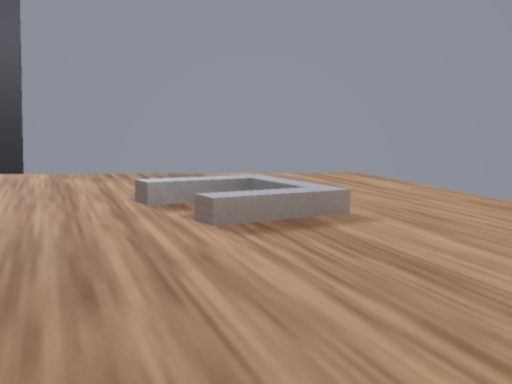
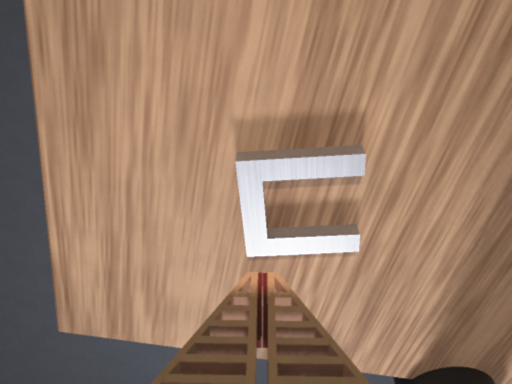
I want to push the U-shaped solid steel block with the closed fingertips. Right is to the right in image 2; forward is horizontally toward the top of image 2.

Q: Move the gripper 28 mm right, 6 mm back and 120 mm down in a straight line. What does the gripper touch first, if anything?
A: Nothing
